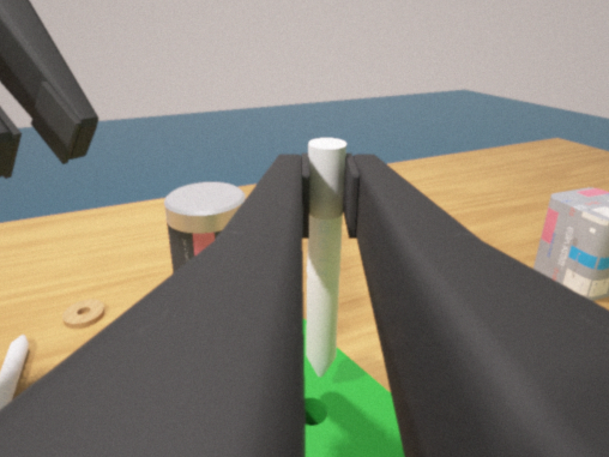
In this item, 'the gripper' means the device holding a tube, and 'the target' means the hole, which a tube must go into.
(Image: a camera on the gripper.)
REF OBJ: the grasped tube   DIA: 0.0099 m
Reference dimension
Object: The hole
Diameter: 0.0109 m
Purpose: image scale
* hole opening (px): (311, 411)
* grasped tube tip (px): (320, 374)
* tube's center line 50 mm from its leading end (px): (324, 244)
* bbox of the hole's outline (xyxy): [294, 397, 327, 425]
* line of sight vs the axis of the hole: 41°
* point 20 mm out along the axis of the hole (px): (312, 364)
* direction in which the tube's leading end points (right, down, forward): [0.00, 0.93, 0.38]
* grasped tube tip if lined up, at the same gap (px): (311, 392)
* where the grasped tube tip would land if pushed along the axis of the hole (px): (320, 392)
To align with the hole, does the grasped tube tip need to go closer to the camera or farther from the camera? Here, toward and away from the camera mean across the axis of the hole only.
closer
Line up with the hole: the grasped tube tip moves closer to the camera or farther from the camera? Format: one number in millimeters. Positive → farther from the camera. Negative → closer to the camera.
-7.7
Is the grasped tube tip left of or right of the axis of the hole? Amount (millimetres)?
right, 2.8 mm
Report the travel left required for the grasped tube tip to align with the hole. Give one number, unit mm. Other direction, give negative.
+2.8
